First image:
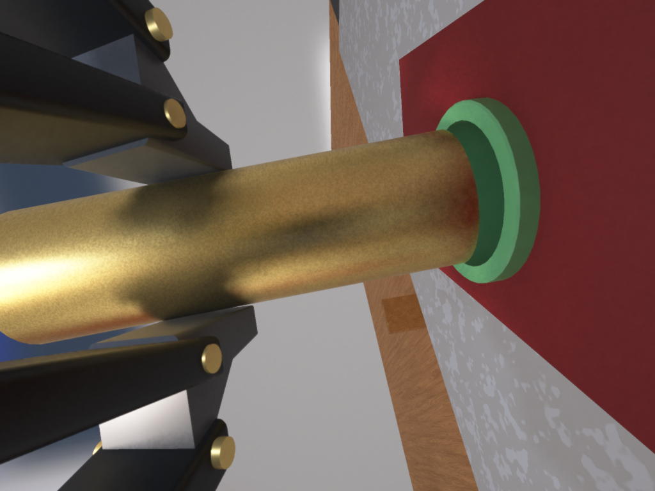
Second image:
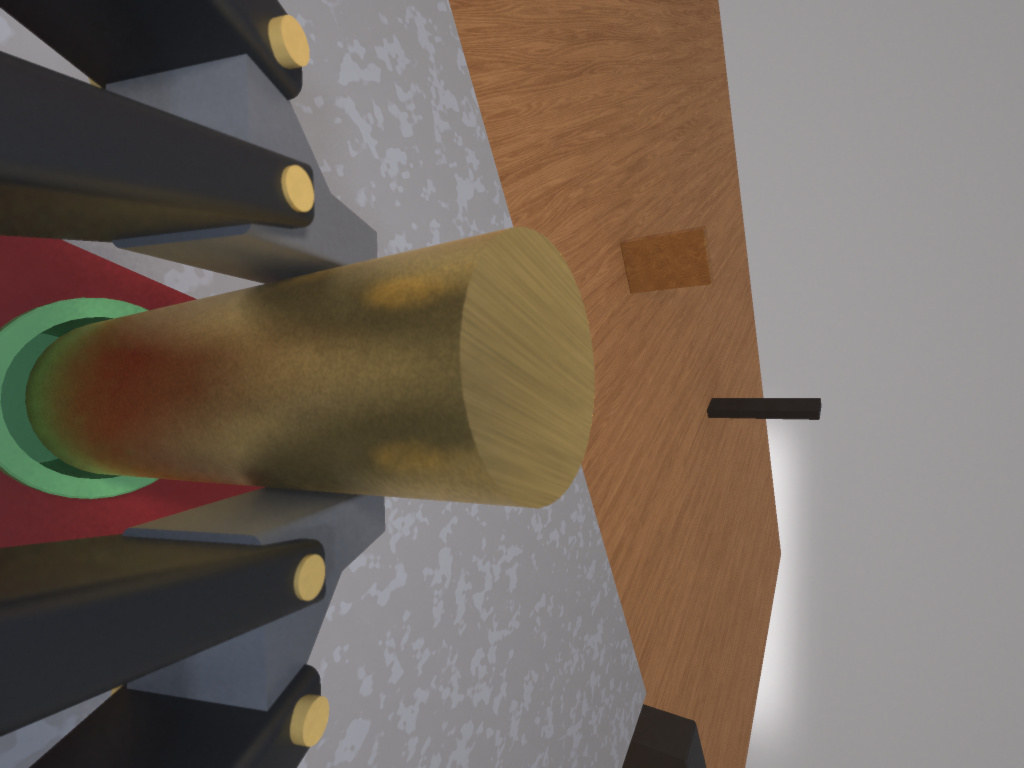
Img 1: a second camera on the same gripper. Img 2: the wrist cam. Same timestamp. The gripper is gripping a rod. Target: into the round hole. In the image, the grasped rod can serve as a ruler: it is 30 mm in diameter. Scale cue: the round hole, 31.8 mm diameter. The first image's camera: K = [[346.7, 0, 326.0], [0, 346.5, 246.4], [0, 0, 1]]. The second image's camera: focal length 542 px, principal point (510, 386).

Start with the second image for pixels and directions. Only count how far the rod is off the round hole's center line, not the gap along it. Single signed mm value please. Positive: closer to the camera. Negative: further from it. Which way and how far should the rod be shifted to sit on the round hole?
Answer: 1.4
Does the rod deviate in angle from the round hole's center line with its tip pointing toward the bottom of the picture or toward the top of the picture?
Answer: Down
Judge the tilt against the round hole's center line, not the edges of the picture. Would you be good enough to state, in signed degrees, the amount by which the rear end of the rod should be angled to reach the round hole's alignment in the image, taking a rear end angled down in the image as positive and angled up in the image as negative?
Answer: +1.9°
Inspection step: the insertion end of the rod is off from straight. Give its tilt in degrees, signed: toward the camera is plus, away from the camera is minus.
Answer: 3.1°
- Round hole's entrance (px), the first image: (461, 195)
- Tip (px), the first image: (447, 198)
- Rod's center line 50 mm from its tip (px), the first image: (228, 240)
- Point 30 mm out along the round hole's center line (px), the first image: (328, 215)
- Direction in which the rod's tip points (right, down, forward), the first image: [0.98, -0.19, 0.01]
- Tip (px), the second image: (122, 397)
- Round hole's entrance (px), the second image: (108, 397)
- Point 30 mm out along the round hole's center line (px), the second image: (182, 397)
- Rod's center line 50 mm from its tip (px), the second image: (286, 385)
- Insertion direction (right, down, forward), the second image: [-0.83, 0.01, 0.56]
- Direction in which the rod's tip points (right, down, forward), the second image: [-0.86, 0.05, 0.51]
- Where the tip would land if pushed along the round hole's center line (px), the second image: (116, 397)
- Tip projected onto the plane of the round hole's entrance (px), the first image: (458, 196)
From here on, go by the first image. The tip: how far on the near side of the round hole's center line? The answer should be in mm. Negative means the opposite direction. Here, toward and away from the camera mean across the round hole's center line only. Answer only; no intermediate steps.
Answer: -1.4
